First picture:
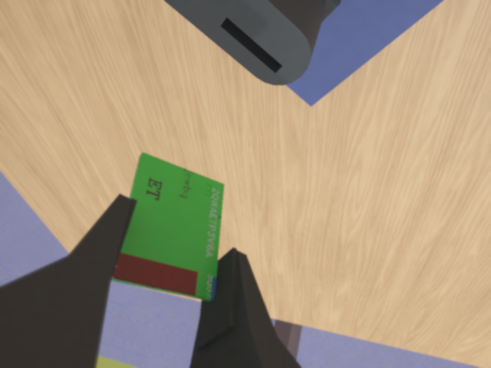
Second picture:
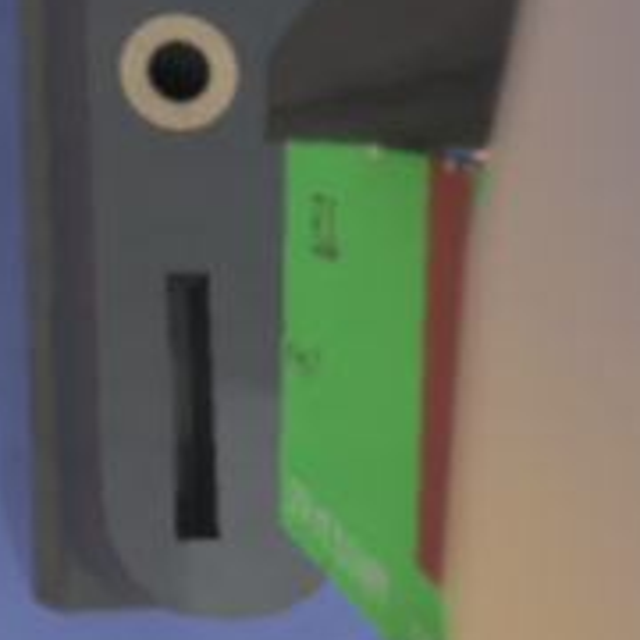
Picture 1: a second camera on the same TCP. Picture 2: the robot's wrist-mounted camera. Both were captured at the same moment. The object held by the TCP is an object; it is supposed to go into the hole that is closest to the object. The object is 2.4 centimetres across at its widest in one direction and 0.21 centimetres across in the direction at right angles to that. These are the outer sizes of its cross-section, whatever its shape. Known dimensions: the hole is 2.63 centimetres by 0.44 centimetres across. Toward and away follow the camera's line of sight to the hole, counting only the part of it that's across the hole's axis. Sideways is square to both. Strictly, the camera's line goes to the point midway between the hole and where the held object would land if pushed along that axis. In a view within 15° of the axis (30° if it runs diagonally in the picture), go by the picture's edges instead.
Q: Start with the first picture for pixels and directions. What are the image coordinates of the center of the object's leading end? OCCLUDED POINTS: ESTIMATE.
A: (184, 170)
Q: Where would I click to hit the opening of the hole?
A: (252, 46)
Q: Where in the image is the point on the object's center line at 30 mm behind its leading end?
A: (166, 281)
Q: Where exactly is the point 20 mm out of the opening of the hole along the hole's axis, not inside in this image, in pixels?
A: (236, 75)
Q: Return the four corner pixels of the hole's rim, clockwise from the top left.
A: (226, 17), (282, 66), (275, 73), (220, 26)
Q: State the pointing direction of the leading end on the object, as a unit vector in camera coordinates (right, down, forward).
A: [0.04, -0.85, 0.53]
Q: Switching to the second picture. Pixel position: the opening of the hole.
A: (192, 405)
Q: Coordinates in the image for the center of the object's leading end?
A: (299, 330)
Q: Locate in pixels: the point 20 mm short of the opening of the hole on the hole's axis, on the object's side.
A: (233, 387)
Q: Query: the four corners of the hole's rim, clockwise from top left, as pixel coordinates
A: (165, 272), (208, 271), (220, 540), (175, 541)
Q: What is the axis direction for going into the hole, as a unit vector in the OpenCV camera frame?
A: [-0.17, 0.13, 0.98]
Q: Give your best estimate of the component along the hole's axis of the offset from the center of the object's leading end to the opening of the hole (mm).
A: 61.5 mm
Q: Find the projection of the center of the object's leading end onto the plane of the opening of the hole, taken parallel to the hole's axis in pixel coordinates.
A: (149, 407)
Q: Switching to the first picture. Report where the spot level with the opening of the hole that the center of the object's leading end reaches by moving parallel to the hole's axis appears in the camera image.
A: (245, 54)
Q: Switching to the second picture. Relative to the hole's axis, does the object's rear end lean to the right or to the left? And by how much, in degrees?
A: right, 1°
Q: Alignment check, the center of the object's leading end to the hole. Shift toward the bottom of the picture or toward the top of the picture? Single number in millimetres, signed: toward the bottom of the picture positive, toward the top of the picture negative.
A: -0.2
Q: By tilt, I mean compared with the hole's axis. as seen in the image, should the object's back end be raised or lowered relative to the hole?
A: it should be raised.
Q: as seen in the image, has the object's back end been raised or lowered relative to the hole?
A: it's been lowered.
